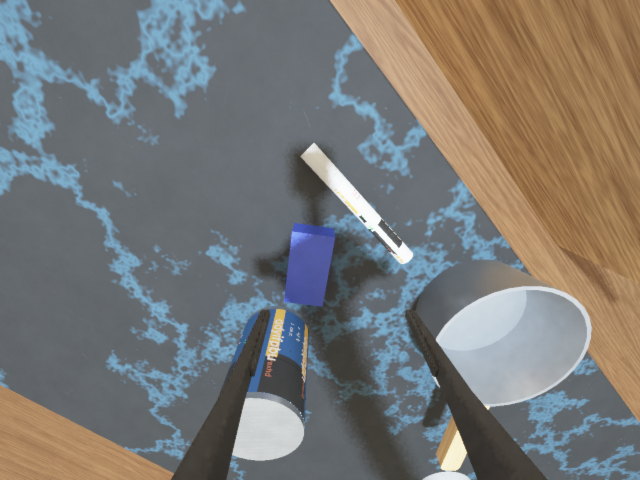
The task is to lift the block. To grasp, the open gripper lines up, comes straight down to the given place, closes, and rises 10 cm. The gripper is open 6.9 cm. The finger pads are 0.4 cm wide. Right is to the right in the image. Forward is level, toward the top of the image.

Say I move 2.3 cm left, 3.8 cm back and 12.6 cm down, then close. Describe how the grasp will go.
It's held firmly, and lifts cleanly.
